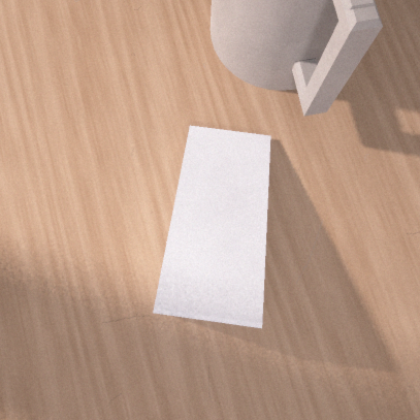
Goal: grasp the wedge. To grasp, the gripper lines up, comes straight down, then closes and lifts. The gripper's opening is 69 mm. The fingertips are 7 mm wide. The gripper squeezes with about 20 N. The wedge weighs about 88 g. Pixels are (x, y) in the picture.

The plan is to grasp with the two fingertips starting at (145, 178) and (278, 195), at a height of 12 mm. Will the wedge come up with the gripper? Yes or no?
Yes
